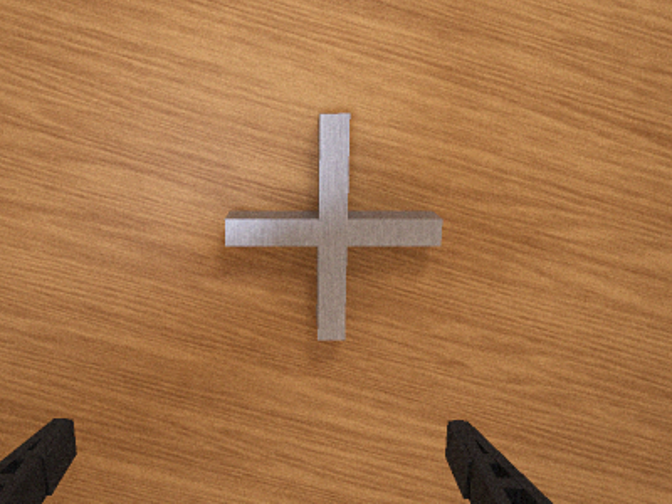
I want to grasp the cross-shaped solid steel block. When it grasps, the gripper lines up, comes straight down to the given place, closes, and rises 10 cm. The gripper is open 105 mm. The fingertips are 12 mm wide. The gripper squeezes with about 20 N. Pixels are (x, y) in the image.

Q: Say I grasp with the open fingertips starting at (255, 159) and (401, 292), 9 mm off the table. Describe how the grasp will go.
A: It's held firmly, and lifts cleanly.
